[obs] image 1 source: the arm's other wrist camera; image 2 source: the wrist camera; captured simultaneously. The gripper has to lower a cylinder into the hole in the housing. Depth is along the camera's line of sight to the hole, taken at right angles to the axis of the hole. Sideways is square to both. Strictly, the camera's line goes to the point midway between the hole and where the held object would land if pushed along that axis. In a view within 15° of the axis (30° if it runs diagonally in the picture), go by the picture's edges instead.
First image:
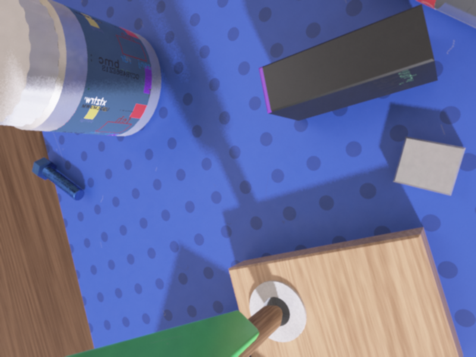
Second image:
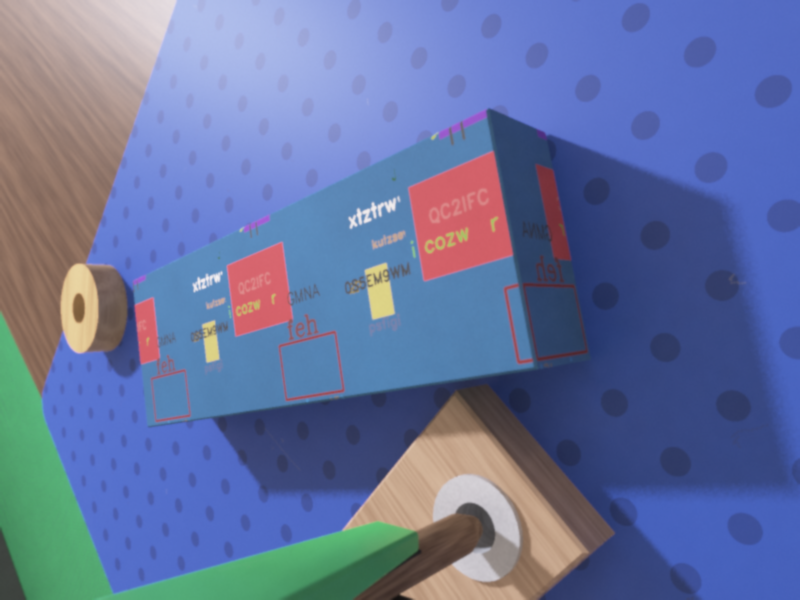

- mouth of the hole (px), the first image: (276, 311)
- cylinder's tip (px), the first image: (276, 312)
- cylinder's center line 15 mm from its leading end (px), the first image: (260, 326)
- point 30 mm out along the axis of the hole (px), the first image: (241, 342)
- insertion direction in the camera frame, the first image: [0.50, -0.05, 0.86]
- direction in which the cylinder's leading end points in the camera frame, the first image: [0.50, -0.04, 0.86]
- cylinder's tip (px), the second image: (472, 527)
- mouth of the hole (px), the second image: (473, 527)
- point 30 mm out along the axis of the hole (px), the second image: (395, 568)
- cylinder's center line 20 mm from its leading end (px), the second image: (423, 553)
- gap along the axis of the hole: 0 mm
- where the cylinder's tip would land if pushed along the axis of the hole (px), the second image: (473, 527)
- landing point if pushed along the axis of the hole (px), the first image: (276, 312)
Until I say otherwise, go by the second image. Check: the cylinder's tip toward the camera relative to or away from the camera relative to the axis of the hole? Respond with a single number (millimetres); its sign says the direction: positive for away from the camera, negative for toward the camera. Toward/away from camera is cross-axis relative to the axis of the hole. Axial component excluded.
0
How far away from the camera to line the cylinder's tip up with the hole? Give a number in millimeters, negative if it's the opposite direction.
0
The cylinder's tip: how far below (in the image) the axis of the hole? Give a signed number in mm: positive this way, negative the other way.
0
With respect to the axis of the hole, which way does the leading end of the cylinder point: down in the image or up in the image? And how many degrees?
0°
